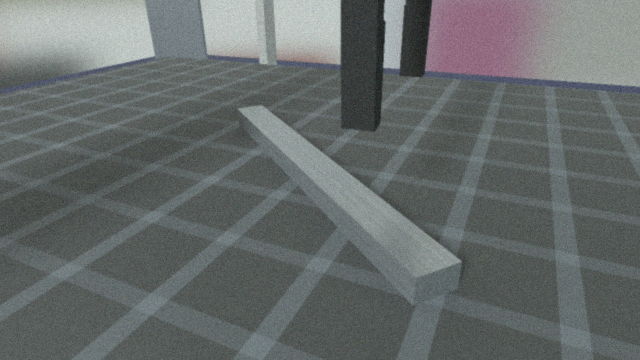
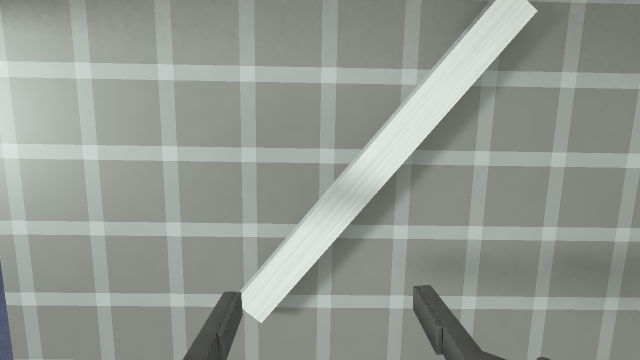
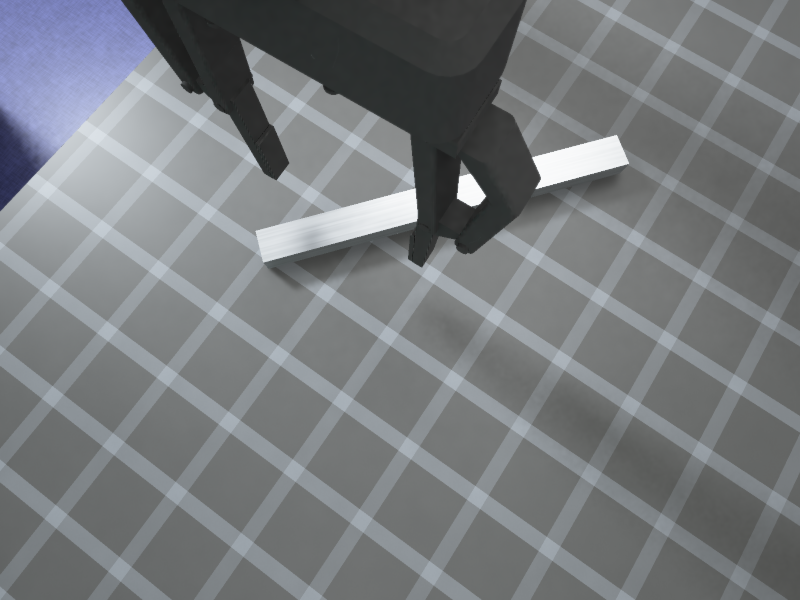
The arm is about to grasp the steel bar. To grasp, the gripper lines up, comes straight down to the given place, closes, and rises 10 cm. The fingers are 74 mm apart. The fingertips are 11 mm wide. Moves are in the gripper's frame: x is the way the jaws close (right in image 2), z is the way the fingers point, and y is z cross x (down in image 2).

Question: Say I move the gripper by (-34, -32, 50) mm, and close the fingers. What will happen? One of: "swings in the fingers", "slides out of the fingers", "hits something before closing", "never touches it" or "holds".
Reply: hits something before closing

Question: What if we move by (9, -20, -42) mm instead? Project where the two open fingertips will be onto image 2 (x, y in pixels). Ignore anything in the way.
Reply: (242, 307) and (478, 299)

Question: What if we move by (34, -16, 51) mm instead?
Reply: (318, 230) and (449, 226)
